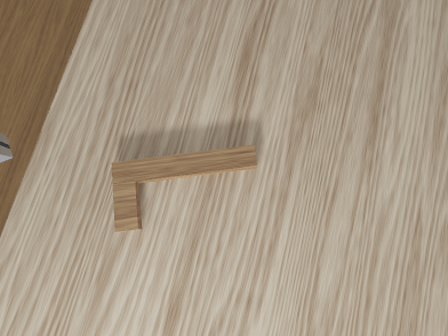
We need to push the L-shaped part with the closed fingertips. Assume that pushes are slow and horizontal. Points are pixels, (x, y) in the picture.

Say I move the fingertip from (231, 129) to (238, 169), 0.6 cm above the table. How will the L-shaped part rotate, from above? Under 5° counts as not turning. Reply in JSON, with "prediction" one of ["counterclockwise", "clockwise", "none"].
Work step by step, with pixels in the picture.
In the picture, it goes mostly down.
The center of mass is at (171, 175).
The push's line passes right of the center of mass.
Pushing down, right of the center of mass, turns it clockwise.
Answer: {"prediction": "clockwise"}
